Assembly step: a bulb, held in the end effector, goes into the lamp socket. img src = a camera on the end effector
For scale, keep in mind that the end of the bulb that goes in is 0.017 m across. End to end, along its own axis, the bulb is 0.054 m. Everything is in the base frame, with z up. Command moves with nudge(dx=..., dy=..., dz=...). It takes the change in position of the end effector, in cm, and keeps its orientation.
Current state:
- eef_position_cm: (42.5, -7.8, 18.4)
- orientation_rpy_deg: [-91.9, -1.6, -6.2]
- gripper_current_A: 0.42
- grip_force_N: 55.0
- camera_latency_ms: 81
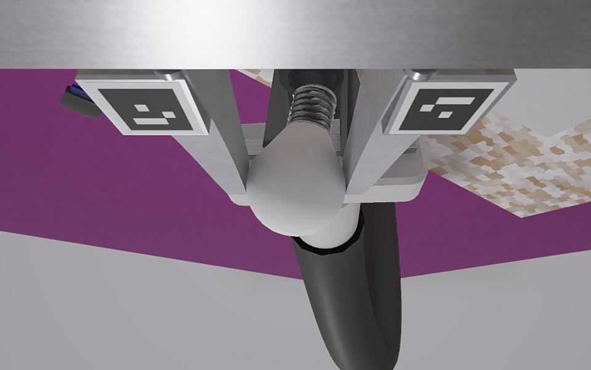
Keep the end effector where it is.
nudge(dx=0.0, dy=0.0, dz=0.0)
